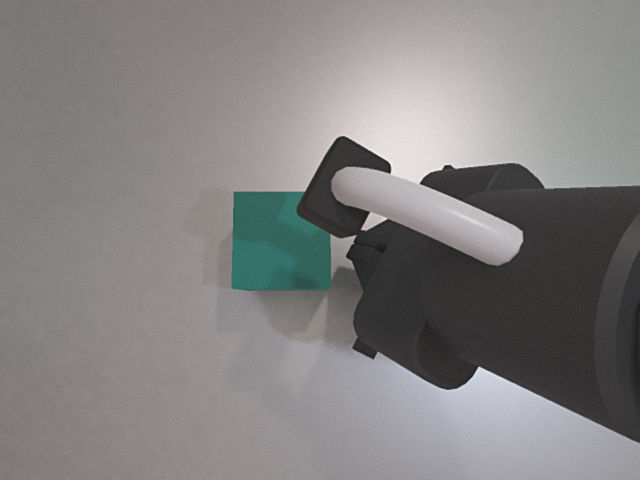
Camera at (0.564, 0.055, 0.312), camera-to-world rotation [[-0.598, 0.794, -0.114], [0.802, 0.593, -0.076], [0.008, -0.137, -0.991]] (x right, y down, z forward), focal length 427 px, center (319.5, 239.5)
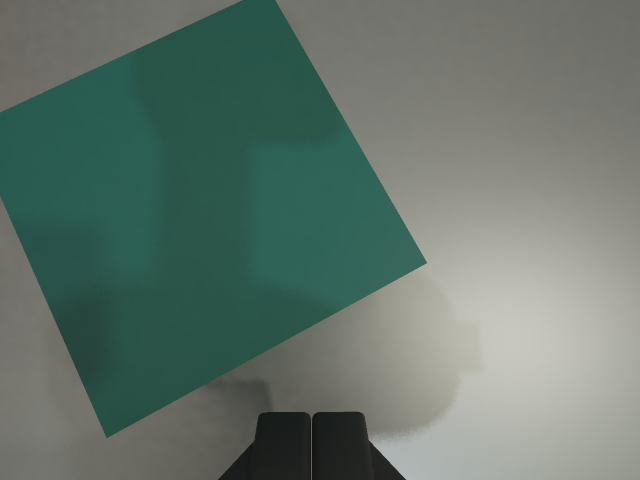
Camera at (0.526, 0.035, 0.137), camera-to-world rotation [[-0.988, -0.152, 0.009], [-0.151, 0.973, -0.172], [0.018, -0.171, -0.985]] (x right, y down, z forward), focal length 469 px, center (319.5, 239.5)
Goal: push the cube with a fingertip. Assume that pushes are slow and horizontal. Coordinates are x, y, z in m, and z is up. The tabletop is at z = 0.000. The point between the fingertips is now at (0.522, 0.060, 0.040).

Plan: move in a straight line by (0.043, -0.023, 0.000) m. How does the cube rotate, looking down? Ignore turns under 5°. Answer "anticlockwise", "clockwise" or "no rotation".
clockwise

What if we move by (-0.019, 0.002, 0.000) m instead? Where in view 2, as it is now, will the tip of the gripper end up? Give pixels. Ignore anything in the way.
(406, 477)

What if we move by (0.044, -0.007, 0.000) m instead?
(98, 381)

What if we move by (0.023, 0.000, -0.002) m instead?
(200, 430)
